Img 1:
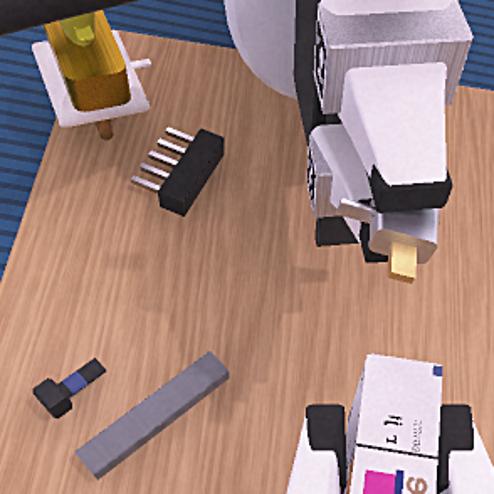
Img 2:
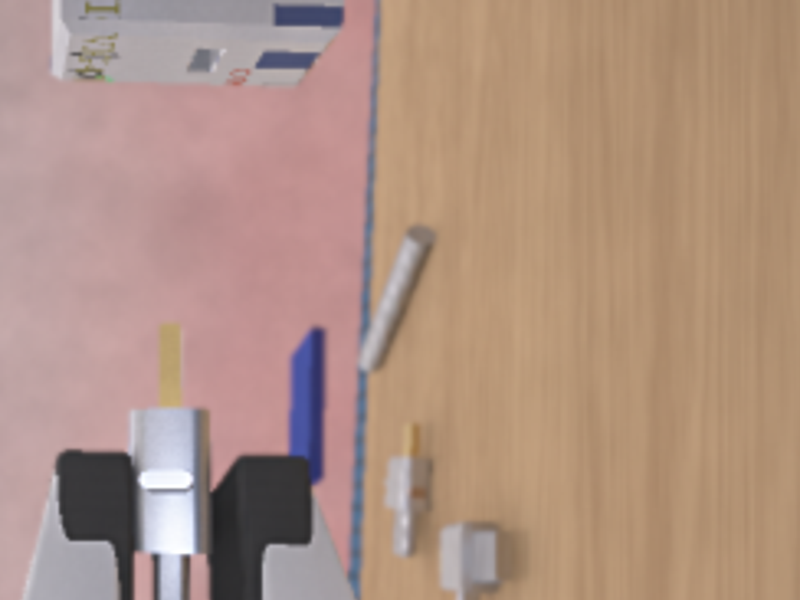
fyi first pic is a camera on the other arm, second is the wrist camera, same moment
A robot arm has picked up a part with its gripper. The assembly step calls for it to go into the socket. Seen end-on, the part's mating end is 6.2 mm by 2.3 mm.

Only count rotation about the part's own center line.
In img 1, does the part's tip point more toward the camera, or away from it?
toward
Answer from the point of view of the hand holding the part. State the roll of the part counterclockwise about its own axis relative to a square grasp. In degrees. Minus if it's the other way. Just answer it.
12
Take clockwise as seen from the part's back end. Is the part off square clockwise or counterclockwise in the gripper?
counterclockwise
